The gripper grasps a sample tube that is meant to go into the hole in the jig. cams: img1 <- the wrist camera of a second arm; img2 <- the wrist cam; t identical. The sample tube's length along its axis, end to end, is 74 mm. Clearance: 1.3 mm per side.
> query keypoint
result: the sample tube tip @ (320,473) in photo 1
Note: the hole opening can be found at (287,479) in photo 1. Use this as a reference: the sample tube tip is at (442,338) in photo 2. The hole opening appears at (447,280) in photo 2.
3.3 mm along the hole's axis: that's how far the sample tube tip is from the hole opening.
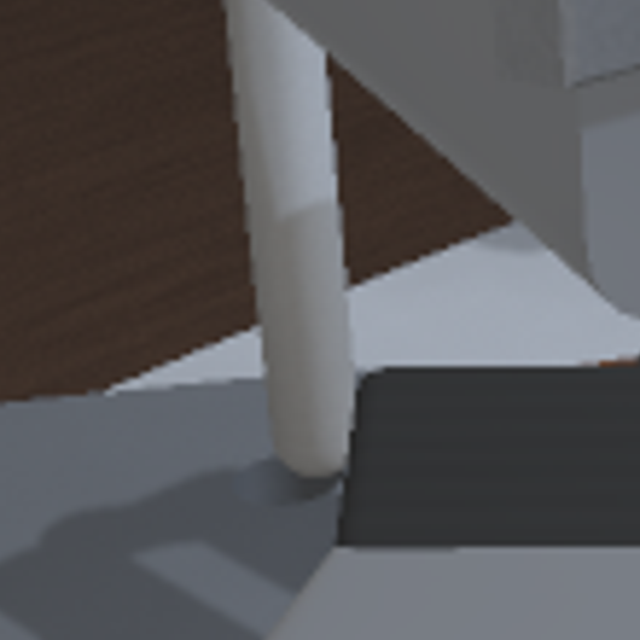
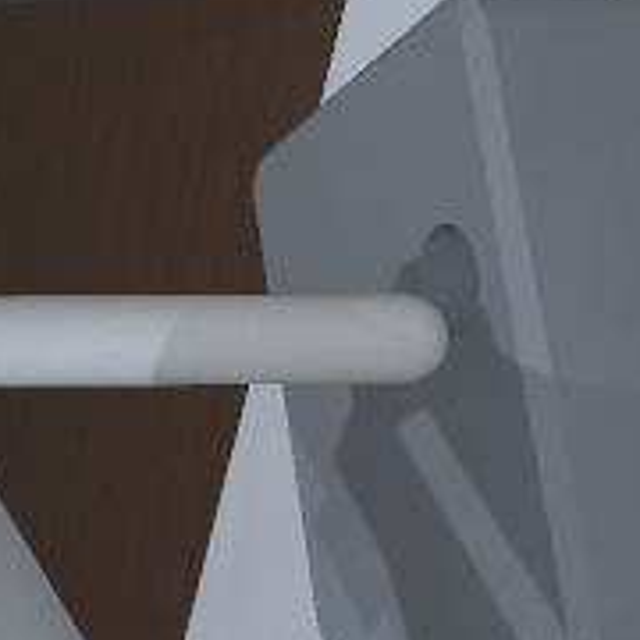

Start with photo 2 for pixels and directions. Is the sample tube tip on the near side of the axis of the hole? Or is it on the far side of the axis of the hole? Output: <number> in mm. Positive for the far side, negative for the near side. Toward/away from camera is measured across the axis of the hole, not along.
-4.5
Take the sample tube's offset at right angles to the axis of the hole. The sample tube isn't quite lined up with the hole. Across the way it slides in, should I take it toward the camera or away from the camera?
away
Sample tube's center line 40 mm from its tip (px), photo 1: (277,54)
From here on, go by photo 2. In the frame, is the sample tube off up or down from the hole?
down
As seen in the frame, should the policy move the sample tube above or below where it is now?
Above
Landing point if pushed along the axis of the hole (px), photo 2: (478,335)
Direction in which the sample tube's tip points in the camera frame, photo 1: [0.05, 0.85, 0.52]
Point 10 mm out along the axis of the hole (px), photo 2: (342,288)
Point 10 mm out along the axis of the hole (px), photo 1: (276,384)
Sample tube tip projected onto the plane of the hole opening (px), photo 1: (323,504)
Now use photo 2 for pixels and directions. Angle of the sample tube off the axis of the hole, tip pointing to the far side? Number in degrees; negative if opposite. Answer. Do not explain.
-1
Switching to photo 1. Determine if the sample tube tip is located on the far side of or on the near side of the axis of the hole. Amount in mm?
Near side, 6.2 mm
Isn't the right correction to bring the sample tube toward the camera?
No
